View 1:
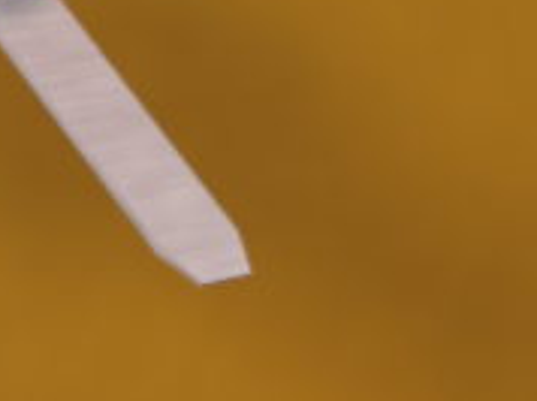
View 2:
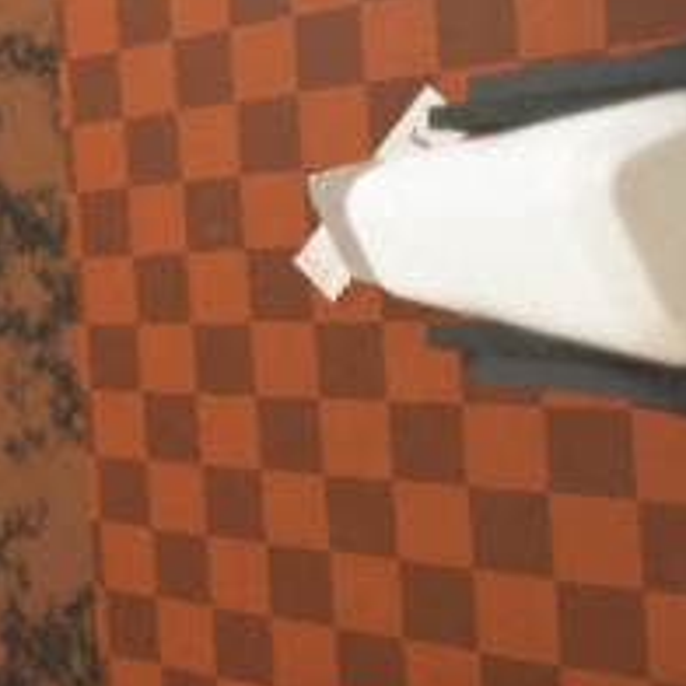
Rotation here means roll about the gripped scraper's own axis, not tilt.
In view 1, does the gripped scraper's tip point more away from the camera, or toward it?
Toward

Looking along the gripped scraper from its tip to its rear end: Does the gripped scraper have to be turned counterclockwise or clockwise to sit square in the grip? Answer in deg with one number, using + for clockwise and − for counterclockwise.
-26

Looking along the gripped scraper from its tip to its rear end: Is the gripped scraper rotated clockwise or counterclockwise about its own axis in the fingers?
Clockwise

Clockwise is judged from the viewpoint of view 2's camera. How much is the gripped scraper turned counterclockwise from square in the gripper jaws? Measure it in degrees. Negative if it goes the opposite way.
+26

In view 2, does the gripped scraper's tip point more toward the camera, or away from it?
Away

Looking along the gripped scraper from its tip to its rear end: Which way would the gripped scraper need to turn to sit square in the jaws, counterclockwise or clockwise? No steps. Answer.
Counterclockwise
